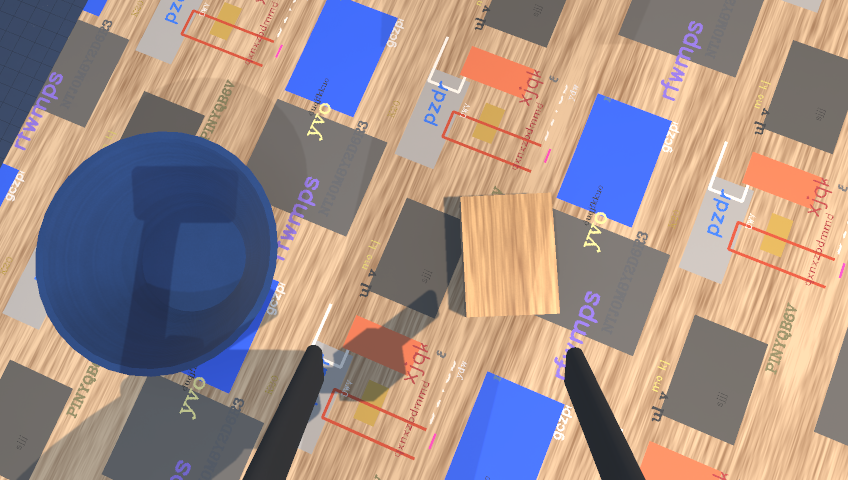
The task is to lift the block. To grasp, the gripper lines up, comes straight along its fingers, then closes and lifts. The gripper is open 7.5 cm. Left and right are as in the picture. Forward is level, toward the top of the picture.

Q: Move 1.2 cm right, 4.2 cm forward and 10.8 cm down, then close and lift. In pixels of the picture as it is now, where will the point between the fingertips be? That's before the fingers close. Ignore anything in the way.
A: (465, 261)

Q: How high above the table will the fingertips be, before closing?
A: 1.3 cm

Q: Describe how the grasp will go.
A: A finger hits the block on the way in.
